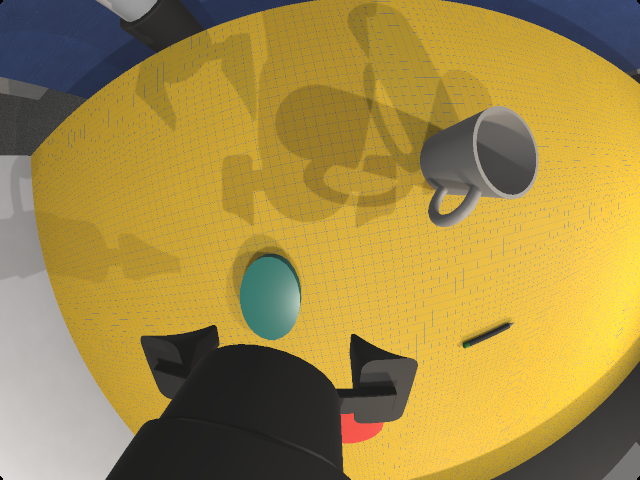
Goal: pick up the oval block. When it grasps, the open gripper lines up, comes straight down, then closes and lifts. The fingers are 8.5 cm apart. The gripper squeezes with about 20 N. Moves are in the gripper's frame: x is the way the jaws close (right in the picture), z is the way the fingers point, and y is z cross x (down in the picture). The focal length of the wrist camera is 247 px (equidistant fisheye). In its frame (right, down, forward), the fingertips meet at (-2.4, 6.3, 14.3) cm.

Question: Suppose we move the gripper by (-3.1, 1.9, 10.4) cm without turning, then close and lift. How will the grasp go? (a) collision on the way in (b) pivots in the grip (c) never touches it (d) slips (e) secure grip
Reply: e

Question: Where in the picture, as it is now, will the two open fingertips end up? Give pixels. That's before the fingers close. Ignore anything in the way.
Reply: (231, 295) and (309, 300)

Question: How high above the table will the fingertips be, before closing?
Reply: 0.7 cm
